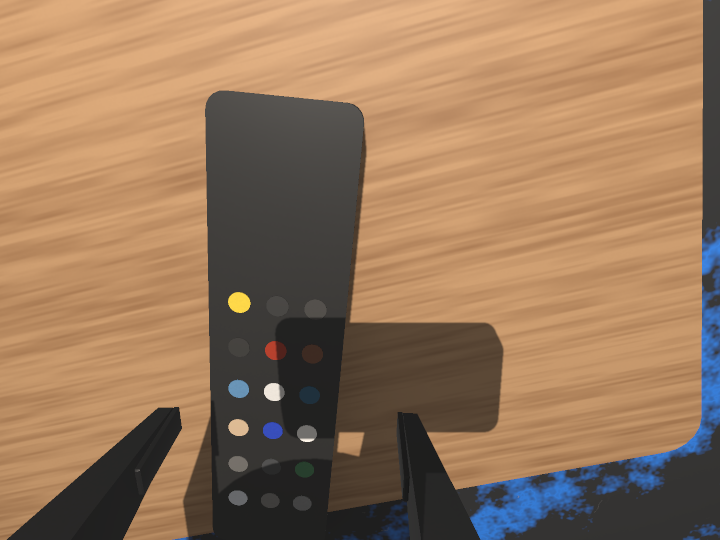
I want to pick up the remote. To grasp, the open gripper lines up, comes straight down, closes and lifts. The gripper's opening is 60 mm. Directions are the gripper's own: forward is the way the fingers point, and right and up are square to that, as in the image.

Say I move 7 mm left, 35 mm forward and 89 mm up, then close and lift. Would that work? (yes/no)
no

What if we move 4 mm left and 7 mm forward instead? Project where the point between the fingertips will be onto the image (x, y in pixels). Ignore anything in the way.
(278, 403)

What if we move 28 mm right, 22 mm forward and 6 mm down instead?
(386, 395)

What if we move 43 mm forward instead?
(307, 343)
